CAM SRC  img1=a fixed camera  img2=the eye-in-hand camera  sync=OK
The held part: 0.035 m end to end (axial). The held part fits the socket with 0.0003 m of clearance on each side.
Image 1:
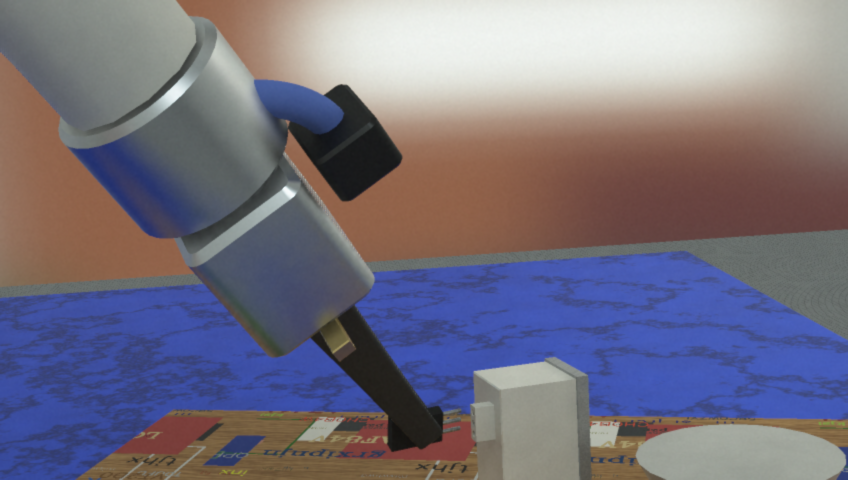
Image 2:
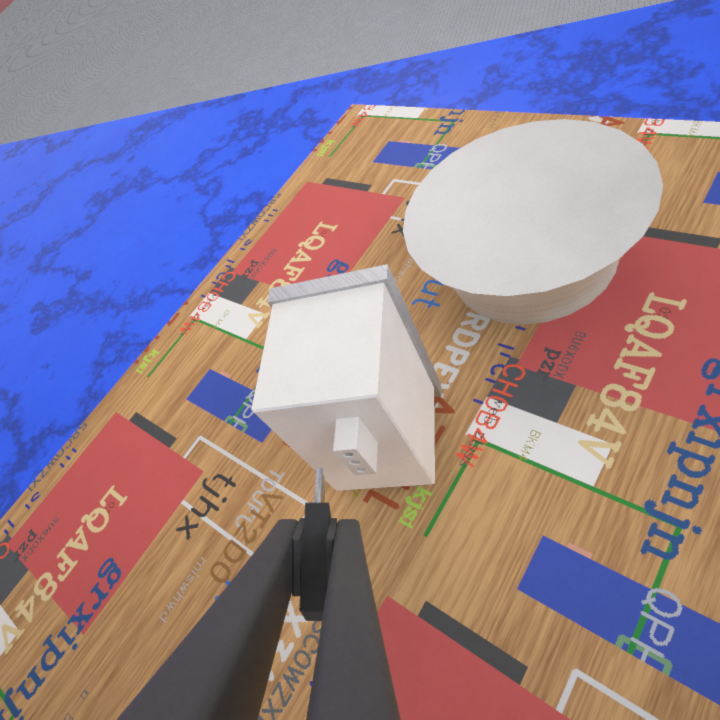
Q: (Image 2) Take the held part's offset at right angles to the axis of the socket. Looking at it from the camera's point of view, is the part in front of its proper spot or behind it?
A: behind
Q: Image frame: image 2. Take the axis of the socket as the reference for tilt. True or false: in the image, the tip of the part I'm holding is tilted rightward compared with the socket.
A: False
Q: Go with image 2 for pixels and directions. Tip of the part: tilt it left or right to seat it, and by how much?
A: Right by 4°
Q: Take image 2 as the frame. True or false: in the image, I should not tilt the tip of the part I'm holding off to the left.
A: True
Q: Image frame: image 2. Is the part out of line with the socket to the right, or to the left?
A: left
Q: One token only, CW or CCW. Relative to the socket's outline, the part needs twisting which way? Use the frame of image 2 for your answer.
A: CCW
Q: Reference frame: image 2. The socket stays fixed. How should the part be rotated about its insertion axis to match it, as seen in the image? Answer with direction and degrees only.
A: counterclockwise 20 degrees
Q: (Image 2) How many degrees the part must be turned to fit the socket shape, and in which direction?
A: 20° counterclockwise
